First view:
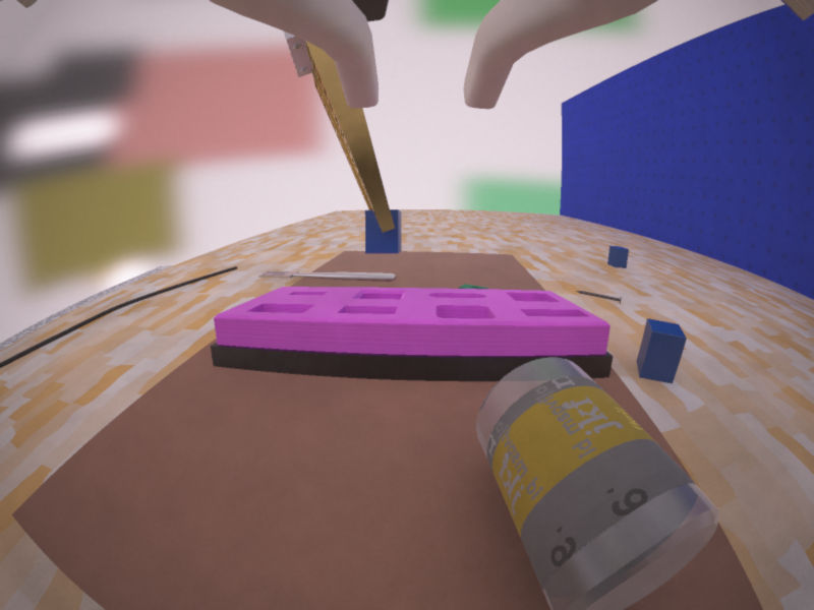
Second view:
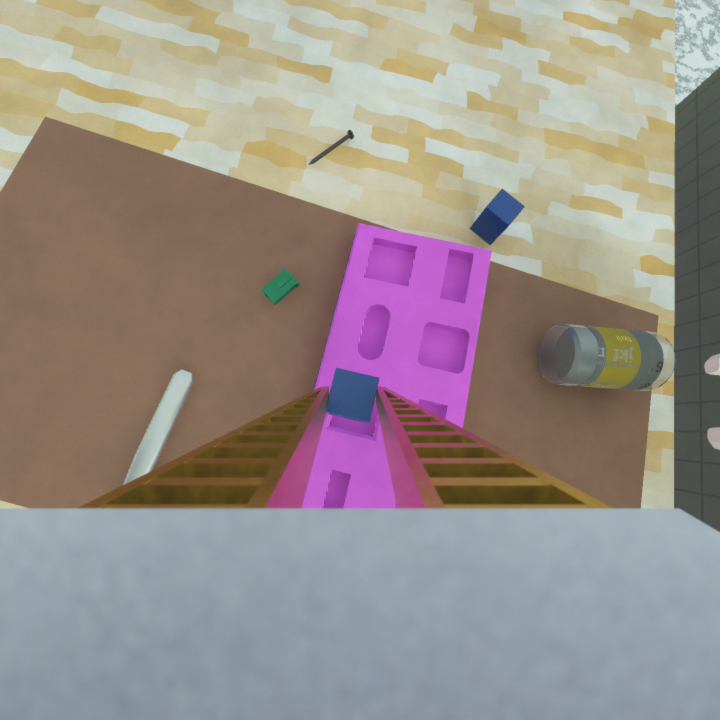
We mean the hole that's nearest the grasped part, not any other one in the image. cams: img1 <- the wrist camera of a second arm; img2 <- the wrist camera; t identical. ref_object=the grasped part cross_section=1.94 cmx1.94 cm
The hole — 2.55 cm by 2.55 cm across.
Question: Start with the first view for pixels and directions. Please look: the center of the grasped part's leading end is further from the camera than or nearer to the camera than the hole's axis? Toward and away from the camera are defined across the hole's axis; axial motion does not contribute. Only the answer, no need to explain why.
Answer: further

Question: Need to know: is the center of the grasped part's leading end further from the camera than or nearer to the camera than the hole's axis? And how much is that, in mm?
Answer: further, 1 mm

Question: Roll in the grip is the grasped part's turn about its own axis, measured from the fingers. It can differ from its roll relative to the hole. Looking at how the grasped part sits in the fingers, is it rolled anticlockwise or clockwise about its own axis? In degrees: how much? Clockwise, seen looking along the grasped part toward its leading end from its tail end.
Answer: clockwise, 13.3°
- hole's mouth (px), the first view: [380, 294]
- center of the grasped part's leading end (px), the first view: [384, 252]
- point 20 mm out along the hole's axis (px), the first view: [380, 261]
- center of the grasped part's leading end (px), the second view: [353, 400]
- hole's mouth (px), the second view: [356, 408]
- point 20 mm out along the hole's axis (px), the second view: [355, 406]
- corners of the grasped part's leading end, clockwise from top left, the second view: [339, 376], [376, 385], [368, 423], [329, 414]
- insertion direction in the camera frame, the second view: [0.01, 0.22, 0.98]
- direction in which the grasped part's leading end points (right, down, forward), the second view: [0.01, 0.22, 0.98]
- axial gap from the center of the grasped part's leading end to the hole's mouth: 25 mm
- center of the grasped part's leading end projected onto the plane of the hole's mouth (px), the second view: [354, 404]
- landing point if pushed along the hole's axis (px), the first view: [384, 293]
